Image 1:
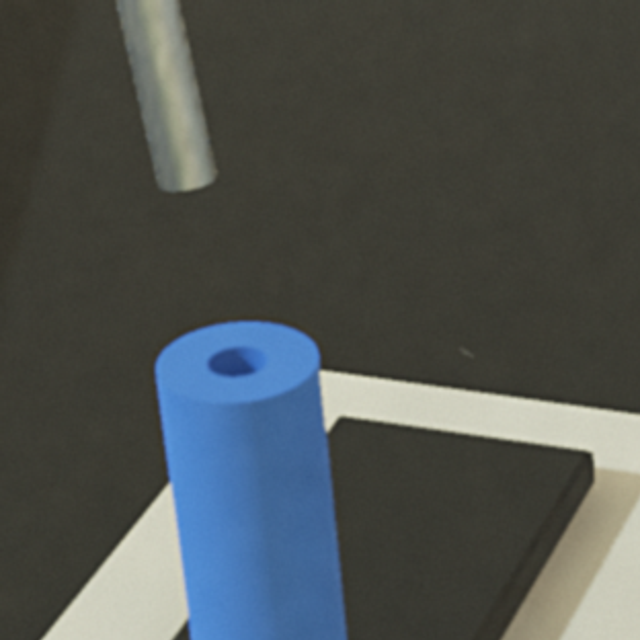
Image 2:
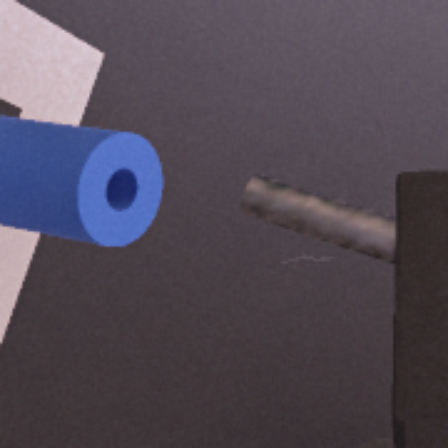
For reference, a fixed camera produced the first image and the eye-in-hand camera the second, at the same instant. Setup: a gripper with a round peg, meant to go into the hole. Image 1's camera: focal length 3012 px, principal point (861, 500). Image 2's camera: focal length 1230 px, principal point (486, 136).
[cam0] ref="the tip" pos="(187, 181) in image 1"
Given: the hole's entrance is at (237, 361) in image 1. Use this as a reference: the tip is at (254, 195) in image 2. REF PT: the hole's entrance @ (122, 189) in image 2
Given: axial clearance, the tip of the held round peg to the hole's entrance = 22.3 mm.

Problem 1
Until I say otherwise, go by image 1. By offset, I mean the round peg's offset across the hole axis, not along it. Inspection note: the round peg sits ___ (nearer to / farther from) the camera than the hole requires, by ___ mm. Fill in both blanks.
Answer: Nearer to, 1.5 mm
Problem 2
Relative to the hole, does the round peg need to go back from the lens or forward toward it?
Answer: Back from the lens, 1.5 mm.
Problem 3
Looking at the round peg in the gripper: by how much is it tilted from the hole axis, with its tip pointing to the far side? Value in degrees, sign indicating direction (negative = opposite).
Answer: -10
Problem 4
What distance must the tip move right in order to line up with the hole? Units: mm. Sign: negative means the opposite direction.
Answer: 2.9
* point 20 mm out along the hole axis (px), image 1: (218, 192)
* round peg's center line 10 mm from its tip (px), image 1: (166, 86)
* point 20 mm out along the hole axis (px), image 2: (228, 207)
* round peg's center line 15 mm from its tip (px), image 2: (346, 225)
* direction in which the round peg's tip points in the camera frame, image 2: [-0.90, -0.25, 0.35]
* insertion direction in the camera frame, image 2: [-0.88, -0.10, 0.47]
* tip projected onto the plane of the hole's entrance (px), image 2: (136, 176)
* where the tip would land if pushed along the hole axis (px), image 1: (210, 371)
